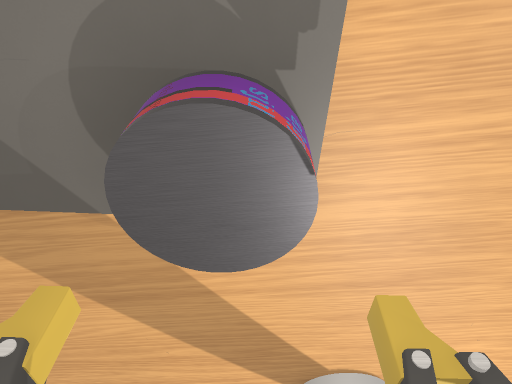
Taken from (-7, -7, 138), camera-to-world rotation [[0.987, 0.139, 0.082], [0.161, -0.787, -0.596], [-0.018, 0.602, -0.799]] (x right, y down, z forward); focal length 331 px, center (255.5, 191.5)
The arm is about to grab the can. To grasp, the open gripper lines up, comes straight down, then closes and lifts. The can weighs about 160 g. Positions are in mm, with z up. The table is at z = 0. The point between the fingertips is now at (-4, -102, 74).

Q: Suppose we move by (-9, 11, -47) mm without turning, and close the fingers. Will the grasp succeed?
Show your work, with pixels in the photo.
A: Open fingertips: (100, 184) and (330, 190)
Their height above the table: 28 mm
Way in: clear.
The fingers overlap it by 7 mm from their tips.
Width at the pads: 84 mm
Once gripped, the pads press on it head-on.
Weight: about 160 g
Center of mass: (217, 179), 3 mm horizontally from the middle of where it's gripped
The pads can hold that.
Answer: Yes

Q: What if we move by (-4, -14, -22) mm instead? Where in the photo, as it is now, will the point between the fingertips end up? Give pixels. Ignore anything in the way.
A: (214, 275)

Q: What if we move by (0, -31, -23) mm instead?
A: (221, 298)

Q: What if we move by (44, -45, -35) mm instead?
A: (308, 305)
